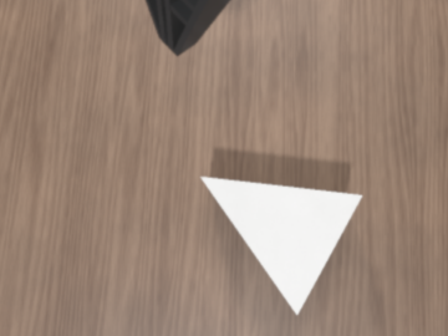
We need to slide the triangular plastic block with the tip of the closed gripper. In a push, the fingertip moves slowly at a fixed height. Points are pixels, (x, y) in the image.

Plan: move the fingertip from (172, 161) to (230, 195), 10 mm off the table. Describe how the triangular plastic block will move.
It slides along with almost no turn.
